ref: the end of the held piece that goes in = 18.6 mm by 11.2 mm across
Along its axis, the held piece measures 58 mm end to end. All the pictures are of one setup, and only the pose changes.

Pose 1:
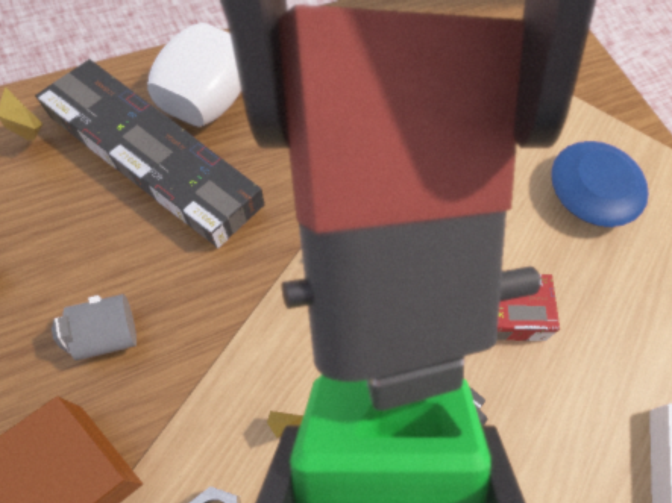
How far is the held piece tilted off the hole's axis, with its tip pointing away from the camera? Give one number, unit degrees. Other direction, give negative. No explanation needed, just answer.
0
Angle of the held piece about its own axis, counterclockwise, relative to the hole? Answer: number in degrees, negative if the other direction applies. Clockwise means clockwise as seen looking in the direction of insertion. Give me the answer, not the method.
25
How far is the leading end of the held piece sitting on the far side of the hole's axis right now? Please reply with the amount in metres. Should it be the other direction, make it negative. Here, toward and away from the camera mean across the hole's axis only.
0.0045

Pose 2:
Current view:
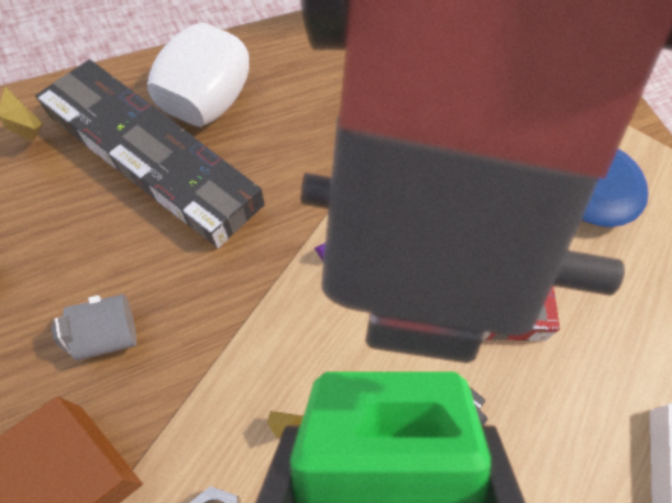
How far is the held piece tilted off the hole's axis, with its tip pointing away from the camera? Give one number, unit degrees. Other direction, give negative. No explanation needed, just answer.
11
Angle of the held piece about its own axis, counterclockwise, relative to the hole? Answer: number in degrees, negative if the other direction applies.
0
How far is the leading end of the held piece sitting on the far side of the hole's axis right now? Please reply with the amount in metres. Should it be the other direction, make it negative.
0.0002

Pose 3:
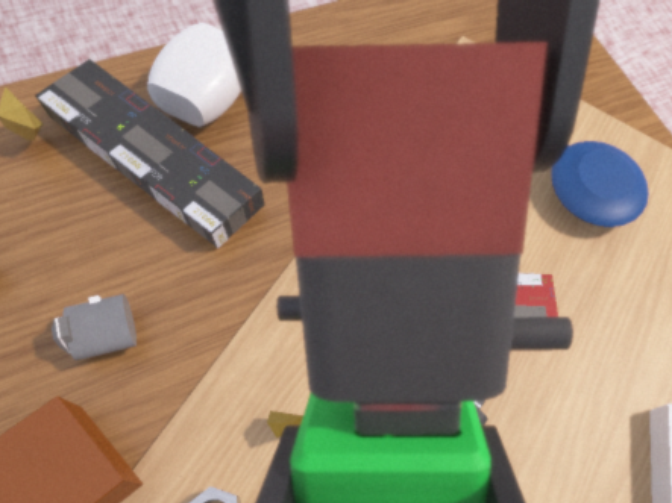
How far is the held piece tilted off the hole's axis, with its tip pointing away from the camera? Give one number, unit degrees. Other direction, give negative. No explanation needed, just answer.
0
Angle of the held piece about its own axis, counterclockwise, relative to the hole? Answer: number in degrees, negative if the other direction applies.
0
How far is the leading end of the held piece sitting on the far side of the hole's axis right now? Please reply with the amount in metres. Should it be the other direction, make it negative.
0.0000

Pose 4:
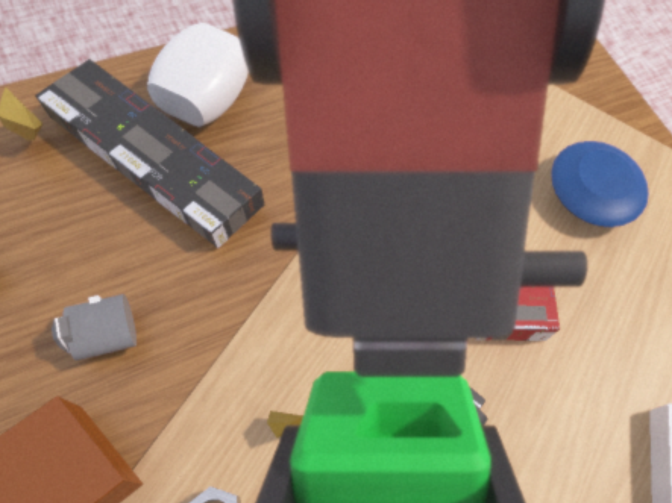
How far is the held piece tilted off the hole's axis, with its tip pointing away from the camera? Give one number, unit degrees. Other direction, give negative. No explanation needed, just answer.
0
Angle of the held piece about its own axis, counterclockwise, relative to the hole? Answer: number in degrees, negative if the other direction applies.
0
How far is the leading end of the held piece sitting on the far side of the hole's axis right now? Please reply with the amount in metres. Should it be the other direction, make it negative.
0.0000

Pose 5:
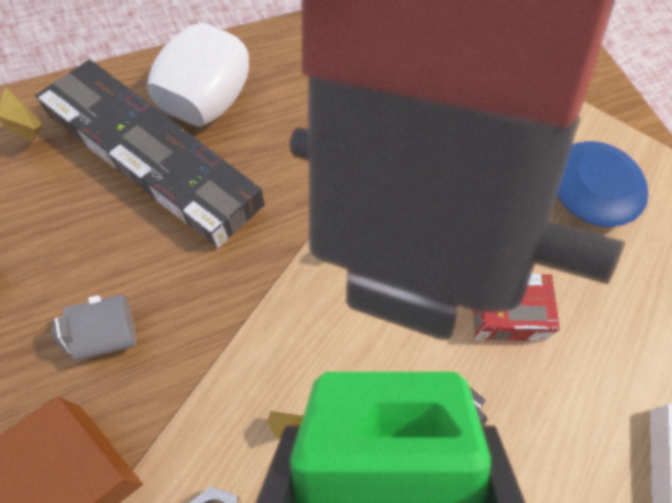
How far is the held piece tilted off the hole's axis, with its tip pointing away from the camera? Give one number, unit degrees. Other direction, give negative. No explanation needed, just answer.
11
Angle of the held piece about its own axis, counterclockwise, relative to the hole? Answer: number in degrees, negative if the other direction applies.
-25
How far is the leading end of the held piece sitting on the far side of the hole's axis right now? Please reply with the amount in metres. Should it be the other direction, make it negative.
-0.0002
